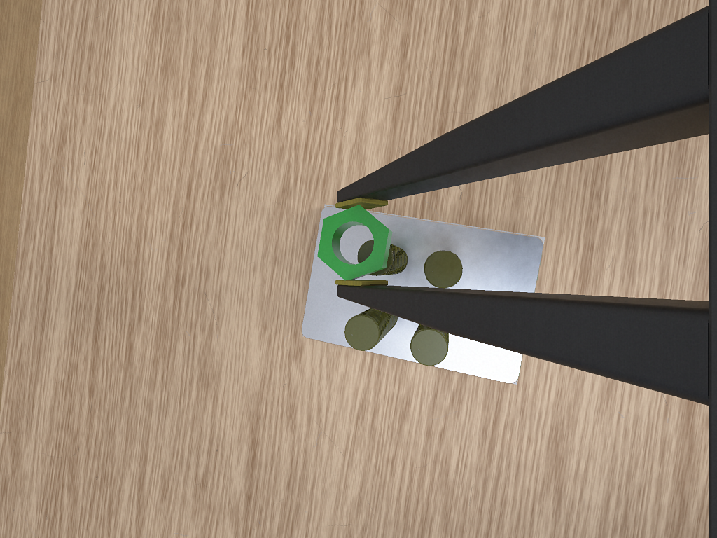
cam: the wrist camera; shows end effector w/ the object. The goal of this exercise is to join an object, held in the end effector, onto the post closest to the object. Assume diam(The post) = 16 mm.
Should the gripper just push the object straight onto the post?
Not yet. Tilt the object's tail end 2° left, pivoting on its leading end. Shift the object 5.8 mm right and 5.1 mm toward the bottom of the picture. Then slide it straight on.
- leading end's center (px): (358, 244)
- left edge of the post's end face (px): (358, 257)
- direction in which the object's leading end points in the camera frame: [0.18, 0.00, 0.98]

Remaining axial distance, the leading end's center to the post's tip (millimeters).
Can't tell exactly from nearly end-on: probably 0 to 8 mm. A side view would settle it.
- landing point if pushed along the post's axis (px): (361, 245)
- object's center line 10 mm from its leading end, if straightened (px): (353, 243)
